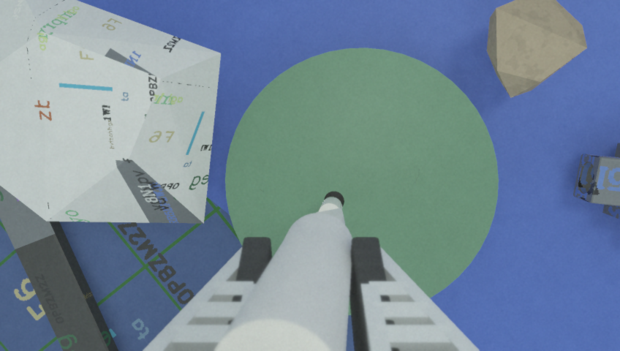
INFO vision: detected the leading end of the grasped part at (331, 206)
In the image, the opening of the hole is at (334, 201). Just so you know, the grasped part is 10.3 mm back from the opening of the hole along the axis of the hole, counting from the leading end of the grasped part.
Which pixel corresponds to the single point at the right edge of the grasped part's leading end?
(342, 207)
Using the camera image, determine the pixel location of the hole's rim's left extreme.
(323, 200)
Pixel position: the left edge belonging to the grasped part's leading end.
(321, 206)
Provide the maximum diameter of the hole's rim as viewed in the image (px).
20 px
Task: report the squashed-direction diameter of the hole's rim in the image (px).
20 px
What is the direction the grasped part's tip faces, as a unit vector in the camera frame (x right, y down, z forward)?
[0.12, -0.15, 0.98]
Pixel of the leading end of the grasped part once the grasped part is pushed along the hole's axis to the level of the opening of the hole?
(334, 199)
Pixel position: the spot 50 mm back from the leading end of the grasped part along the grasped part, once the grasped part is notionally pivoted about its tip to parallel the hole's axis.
(311, 268)
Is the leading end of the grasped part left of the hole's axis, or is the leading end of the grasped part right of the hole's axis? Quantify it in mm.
0.0 mm
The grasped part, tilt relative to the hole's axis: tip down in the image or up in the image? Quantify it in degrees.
0°
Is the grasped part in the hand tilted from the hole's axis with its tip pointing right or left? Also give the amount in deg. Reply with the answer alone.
0°
